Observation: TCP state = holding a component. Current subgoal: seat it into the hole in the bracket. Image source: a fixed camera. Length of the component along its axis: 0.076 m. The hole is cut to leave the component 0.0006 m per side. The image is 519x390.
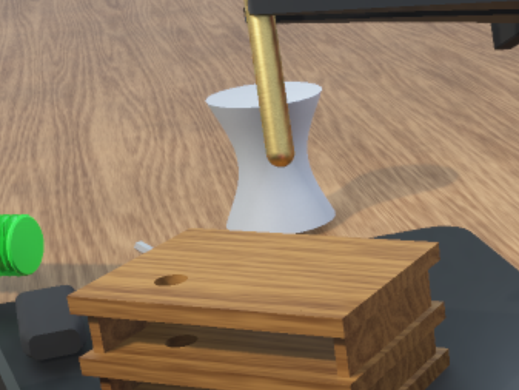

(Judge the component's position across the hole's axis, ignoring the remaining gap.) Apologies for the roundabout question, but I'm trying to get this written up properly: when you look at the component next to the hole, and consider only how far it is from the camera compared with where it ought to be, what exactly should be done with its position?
Move it closer to the camera
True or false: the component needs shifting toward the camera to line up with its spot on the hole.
True
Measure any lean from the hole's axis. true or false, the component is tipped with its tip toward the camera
true
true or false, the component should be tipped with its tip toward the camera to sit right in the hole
false
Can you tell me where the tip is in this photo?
(282, 166)
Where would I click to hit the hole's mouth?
(170, 280)
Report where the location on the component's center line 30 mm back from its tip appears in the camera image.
(264, 45)
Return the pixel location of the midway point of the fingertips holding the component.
(246, 10)
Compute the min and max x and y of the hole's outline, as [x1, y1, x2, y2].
[153, 274, 187, 286]
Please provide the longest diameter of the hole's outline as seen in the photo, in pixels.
34 px
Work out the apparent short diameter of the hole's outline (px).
11 px
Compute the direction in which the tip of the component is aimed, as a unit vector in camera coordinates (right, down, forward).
[0.14, 0.99, 0.03]
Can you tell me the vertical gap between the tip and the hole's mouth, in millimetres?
23.8 mm
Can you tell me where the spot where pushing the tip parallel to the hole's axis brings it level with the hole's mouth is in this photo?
(294, 258)
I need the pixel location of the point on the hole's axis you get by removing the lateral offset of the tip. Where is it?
(155, 186)
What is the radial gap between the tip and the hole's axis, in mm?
30.8 mm
